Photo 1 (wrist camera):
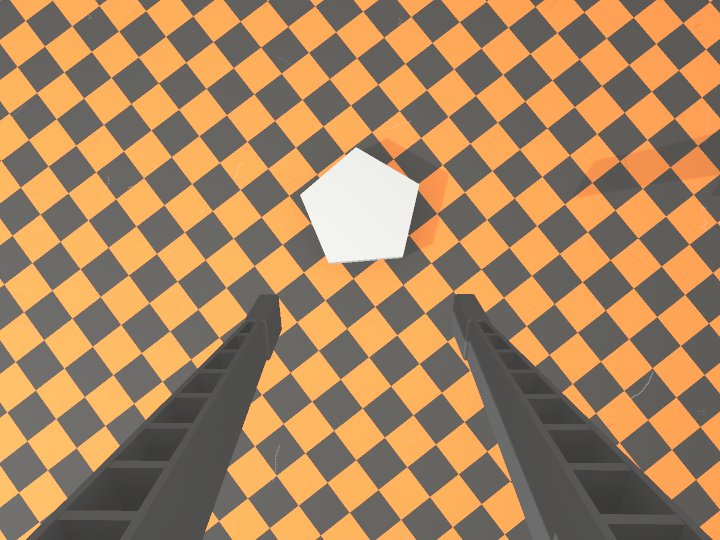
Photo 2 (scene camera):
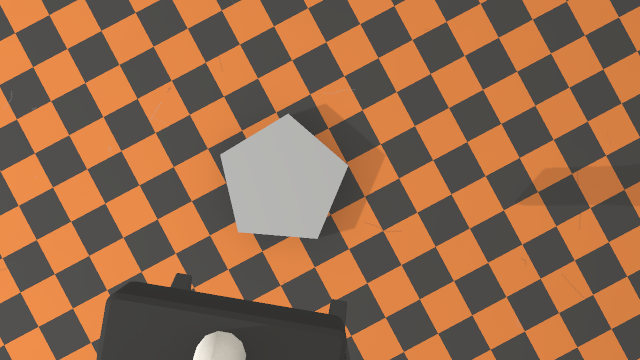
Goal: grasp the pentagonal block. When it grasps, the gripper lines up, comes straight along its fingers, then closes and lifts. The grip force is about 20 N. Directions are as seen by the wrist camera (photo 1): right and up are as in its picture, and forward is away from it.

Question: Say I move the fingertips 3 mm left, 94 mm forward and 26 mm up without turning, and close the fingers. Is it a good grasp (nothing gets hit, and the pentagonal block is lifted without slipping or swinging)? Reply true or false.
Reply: true

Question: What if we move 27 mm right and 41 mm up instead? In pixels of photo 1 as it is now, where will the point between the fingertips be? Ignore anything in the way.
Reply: [436, 204]

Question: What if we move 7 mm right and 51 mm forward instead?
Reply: [378, 301]

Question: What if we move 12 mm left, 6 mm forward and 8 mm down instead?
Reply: [334, 329]

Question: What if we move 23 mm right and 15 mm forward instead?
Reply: [420, 308]

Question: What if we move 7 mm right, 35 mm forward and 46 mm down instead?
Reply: [378, 401]

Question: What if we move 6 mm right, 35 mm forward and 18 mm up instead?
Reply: [378, 265]

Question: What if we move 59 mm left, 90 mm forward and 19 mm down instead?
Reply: [269, 326]

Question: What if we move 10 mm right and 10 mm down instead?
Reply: [392, 339]
